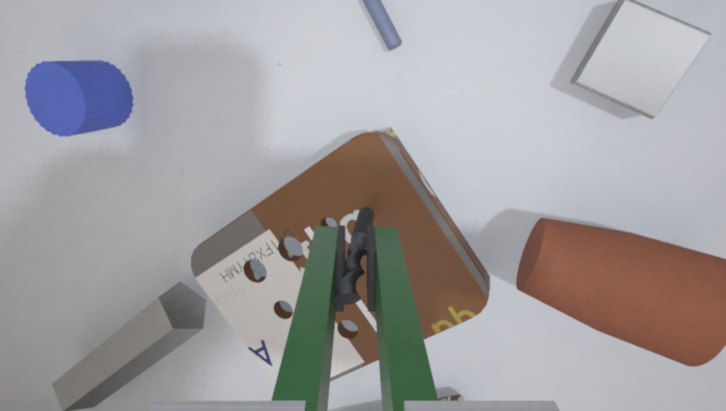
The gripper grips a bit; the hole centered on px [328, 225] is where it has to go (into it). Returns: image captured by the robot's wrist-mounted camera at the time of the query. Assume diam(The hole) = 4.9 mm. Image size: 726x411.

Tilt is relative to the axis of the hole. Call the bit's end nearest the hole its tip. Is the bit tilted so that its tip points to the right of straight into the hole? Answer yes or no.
no
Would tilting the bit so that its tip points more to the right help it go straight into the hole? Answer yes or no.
yes
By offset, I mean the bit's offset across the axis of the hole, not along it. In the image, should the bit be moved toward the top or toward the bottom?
Bottom
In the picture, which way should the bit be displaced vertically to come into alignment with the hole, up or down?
Down
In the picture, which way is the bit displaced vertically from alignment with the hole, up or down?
Up
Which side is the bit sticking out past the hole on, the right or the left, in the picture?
right
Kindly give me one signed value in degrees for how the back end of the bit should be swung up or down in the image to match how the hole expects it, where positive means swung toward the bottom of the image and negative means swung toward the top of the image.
+4.4°
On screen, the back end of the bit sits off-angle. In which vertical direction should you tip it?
Down
